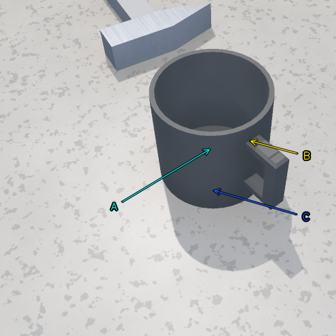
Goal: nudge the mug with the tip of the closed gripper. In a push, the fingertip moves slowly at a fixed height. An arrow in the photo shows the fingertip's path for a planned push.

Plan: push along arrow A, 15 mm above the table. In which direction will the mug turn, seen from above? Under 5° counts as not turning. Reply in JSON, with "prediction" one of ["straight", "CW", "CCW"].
{"prediction": "CW"}
